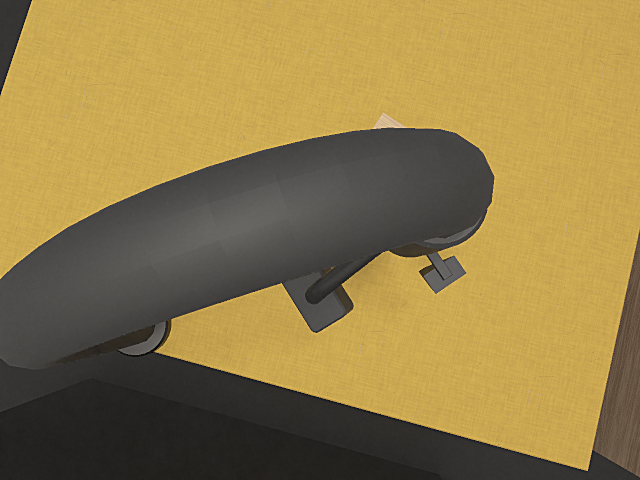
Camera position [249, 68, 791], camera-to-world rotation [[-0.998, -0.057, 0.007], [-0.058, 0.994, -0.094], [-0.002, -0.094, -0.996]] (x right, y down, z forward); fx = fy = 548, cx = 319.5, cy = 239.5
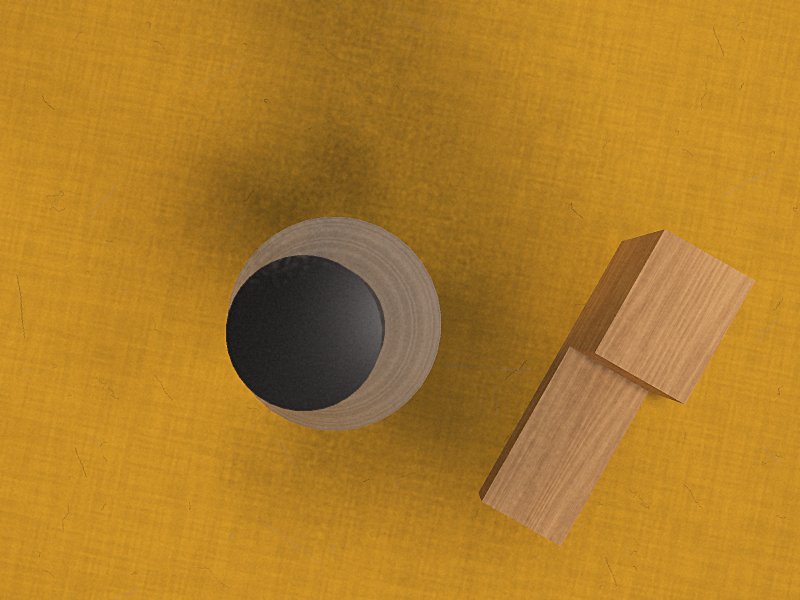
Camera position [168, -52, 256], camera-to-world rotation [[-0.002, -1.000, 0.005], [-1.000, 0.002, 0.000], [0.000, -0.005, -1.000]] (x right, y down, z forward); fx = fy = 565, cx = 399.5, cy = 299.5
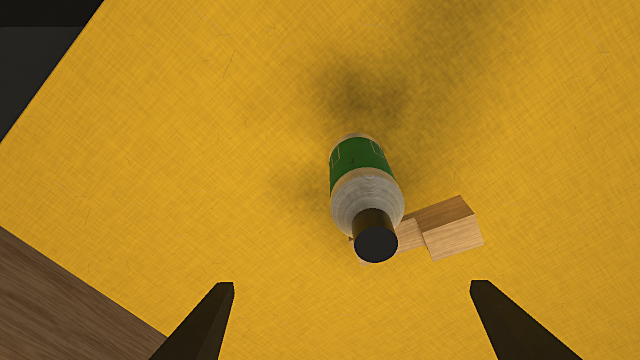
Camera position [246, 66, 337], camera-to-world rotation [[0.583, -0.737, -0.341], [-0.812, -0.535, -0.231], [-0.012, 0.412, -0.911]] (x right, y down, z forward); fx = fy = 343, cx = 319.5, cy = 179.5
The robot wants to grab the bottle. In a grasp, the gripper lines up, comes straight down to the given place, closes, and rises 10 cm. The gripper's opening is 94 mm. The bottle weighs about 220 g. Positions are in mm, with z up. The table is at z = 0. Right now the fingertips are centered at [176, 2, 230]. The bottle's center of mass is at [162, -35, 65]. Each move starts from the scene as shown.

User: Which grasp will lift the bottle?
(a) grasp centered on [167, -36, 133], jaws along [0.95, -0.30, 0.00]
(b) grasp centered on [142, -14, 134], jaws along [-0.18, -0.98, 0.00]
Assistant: (a)

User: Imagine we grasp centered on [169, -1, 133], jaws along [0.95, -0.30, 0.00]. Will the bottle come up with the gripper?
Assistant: No.

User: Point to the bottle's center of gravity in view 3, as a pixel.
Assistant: [361, 184]

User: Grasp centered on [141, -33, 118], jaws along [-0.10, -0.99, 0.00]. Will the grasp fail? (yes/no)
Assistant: yes

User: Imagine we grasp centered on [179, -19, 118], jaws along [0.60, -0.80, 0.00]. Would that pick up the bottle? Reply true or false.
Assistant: false

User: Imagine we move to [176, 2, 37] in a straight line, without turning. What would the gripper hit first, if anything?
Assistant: The bottle

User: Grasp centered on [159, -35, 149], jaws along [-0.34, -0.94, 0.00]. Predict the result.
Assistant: It's held firmly, and lifts cleanly.

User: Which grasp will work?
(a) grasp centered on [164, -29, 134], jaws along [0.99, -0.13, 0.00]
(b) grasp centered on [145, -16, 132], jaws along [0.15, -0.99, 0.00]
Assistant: (a)

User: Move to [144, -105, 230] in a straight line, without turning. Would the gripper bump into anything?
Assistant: No.

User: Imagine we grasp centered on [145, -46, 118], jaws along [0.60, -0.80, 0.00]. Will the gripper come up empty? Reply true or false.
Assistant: true

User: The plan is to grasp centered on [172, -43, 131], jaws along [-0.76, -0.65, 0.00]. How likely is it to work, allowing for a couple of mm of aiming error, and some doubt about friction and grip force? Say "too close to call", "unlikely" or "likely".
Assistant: too close to call

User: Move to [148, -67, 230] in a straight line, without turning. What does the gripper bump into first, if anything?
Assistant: Nothing
